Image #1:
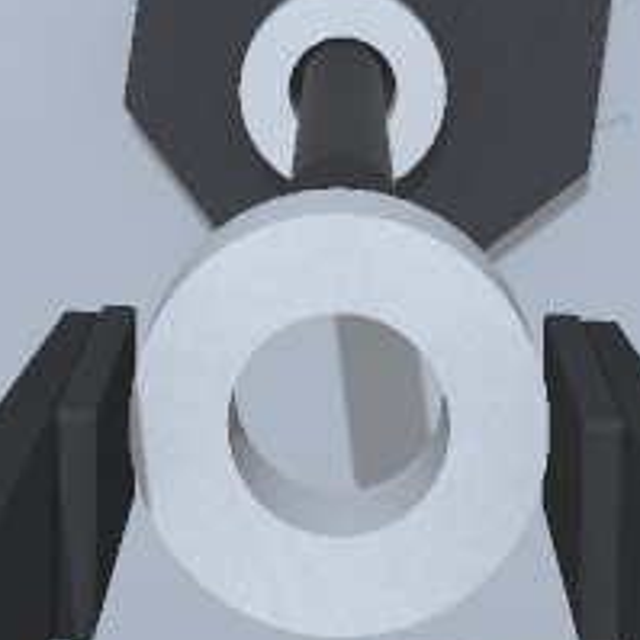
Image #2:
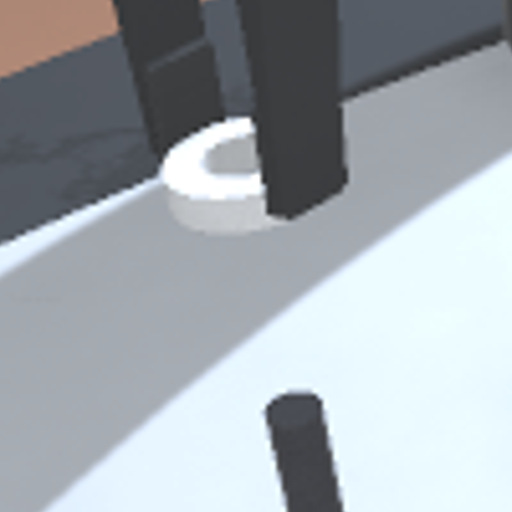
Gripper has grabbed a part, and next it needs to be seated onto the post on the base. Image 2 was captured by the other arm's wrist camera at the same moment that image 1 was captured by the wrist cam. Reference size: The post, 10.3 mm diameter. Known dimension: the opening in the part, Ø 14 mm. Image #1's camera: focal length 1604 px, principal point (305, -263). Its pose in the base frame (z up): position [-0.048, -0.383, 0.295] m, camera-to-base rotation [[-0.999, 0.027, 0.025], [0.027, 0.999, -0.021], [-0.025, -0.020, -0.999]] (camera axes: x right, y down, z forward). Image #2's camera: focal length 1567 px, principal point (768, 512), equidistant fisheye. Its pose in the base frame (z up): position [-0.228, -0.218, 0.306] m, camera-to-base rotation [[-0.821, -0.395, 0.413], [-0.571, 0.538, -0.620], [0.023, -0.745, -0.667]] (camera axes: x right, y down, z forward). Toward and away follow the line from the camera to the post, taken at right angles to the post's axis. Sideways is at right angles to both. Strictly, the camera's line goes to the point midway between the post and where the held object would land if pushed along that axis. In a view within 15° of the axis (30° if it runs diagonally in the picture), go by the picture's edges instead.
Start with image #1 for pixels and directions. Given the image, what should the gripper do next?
It's lined up and straight, so slide it straight on.
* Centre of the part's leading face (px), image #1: (338, 385)
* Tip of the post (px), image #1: (341, 209)
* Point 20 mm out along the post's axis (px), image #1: (340, 276)
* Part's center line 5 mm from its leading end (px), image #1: (338, 416)
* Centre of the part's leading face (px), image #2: (251, 190)
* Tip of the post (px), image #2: (293, 408)
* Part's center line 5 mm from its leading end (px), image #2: (246, 162)
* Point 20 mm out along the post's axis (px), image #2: (274, 313)
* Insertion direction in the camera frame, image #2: [-0.02, 0.74, 0.67]
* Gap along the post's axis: 43 mm
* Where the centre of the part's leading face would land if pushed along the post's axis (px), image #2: (293, 408)
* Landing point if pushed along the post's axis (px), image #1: (340, 208)
